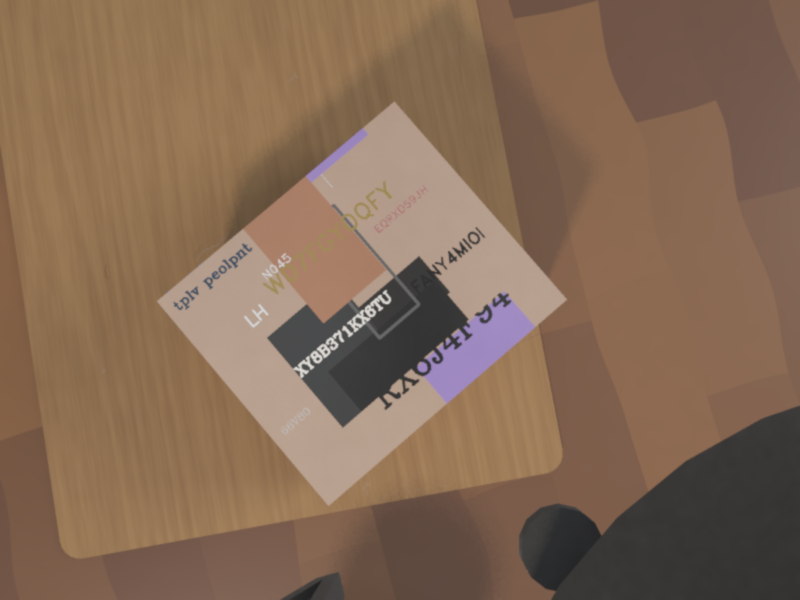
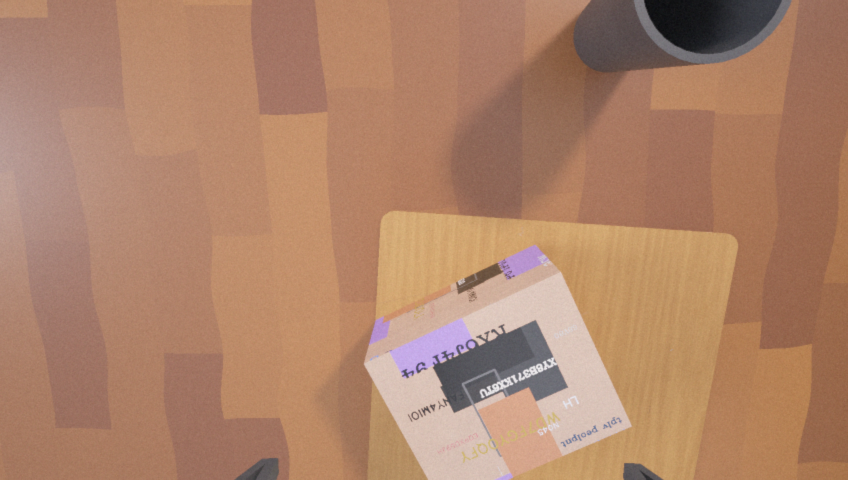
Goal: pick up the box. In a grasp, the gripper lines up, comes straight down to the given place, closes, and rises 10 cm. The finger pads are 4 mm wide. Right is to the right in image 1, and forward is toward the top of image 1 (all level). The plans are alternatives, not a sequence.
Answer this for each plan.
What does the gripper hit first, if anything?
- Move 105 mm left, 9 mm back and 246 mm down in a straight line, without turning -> The box
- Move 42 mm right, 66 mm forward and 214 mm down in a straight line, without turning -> The box
